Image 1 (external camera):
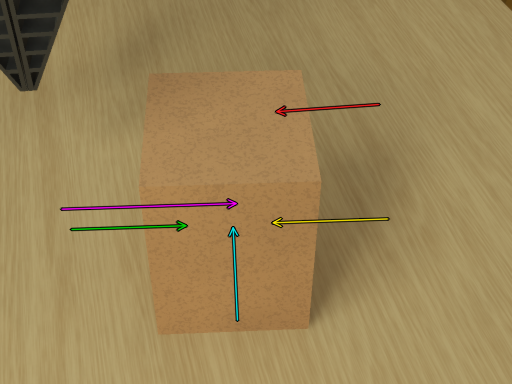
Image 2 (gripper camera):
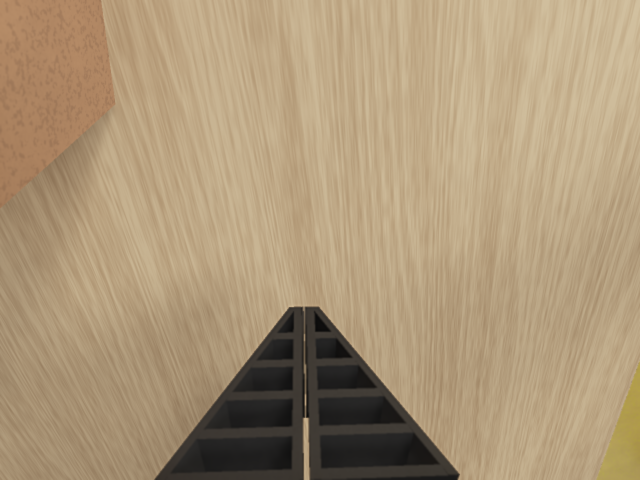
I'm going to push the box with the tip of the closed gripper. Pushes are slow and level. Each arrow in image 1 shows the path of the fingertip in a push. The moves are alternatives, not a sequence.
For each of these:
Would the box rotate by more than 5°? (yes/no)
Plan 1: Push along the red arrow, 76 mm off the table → yes
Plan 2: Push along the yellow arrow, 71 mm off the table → yes
